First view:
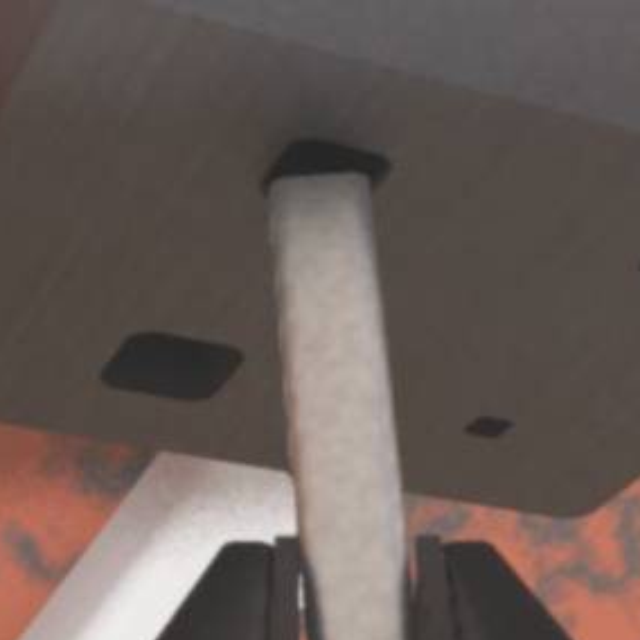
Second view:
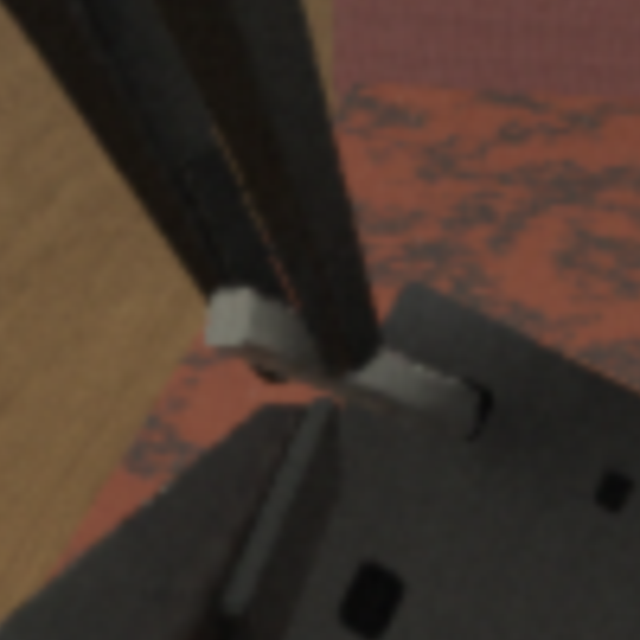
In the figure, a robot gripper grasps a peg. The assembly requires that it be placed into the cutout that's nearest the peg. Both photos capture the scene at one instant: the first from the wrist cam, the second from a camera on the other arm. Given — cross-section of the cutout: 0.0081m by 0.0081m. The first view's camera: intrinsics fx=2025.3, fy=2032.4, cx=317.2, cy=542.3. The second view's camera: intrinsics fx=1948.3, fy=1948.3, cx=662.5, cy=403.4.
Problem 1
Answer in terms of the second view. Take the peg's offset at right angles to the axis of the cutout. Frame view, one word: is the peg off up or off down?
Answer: down
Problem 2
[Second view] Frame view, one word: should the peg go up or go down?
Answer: up
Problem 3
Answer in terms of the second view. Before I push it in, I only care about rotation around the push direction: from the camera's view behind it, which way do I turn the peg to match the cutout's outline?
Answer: Clockwise
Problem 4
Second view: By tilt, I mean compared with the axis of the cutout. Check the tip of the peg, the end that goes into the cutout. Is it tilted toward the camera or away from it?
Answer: Away from it
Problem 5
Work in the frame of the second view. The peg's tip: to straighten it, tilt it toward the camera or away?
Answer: Toward, by 3.3°.
